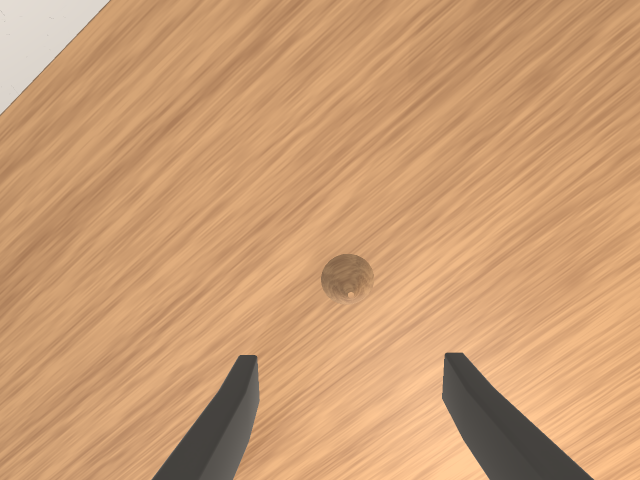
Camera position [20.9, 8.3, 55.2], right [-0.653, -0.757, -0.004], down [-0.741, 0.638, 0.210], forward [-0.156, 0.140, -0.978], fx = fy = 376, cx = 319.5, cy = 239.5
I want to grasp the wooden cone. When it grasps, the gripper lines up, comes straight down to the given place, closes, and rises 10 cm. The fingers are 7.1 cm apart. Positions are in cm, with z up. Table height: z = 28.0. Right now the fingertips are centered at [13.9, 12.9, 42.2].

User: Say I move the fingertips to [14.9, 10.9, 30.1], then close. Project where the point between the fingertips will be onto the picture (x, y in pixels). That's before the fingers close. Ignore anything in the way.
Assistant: [350, 251]

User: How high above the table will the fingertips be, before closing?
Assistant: 2.1 cm

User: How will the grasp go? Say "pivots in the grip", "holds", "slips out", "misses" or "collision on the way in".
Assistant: misses

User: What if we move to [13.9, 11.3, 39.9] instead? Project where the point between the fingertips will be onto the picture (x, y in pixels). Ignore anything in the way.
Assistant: [374, 327]

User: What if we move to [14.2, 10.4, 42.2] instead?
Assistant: [397, 335]

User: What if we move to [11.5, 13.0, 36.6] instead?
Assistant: [370, 352]

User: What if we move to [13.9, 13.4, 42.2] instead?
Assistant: [339, 386]

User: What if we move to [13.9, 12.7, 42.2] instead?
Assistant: [354, 374]

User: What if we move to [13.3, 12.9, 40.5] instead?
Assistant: [357, 366]

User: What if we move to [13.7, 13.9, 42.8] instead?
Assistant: [335, 408]

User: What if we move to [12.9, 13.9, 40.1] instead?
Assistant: [345, 380]
